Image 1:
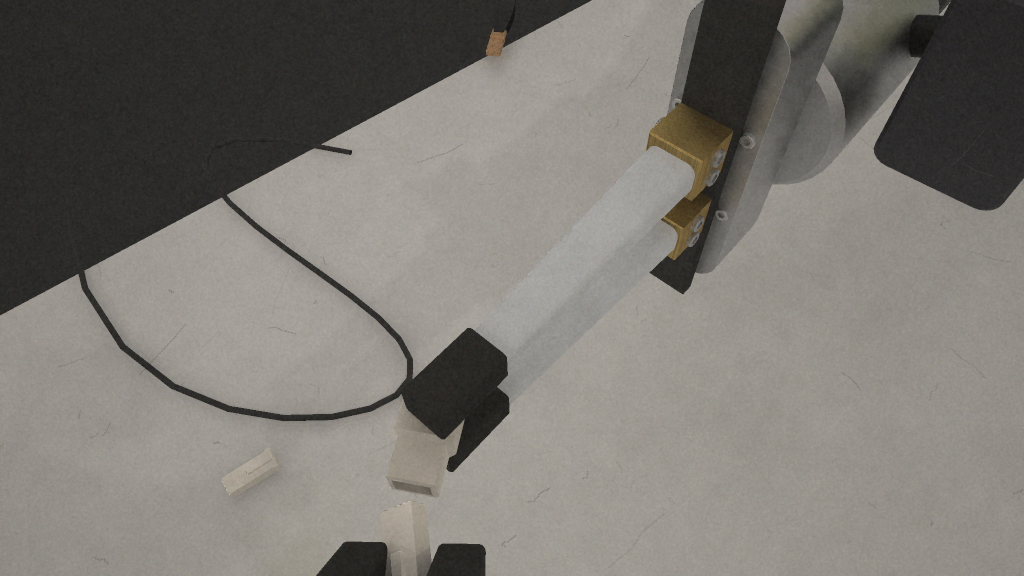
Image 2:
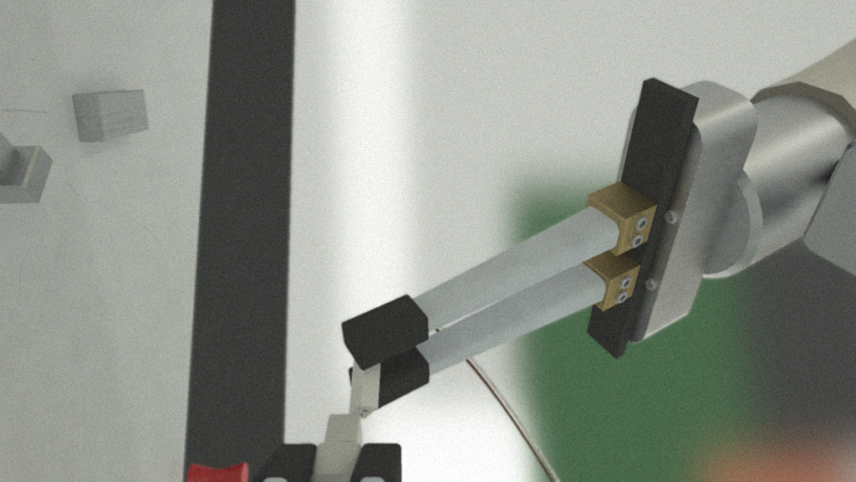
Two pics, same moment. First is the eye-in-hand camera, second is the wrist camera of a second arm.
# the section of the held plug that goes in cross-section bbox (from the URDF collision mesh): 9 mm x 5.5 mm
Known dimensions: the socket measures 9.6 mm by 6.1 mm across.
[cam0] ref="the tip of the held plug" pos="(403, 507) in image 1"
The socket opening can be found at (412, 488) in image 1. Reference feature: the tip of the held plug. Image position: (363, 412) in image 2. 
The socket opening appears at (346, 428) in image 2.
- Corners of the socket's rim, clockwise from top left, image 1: (391, 480), (429, 487), (432, 495), (395, 488)
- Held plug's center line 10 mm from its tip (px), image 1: (406, 551)
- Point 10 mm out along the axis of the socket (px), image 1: (400, 529)
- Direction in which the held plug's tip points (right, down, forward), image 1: [-0.17, -0.81, 0.56]
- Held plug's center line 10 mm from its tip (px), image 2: (365, 382)
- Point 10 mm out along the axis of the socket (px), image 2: (350, 403)
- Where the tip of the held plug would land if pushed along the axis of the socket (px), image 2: (360, 428)
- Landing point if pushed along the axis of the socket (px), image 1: (410, 482)

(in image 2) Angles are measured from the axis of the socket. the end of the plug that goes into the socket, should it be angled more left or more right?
left

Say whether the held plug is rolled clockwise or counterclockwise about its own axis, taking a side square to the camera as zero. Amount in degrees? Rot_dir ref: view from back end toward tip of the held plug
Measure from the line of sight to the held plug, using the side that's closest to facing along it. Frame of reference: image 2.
Counterclockwise, 24°

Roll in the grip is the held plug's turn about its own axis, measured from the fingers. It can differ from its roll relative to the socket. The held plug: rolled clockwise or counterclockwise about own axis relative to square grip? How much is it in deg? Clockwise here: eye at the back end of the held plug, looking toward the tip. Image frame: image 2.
Counterclockwise, 31°

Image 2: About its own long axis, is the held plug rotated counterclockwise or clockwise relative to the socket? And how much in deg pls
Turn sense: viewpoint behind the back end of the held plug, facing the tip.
Counterclockwise, 32°

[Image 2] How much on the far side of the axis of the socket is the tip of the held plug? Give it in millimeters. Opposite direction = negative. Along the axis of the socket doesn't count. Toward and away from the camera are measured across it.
-0.9

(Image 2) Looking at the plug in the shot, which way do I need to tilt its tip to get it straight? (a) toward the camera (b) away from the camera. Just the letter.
a

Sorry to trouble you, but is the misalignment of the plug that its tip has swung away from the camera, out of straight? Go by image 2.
Yes
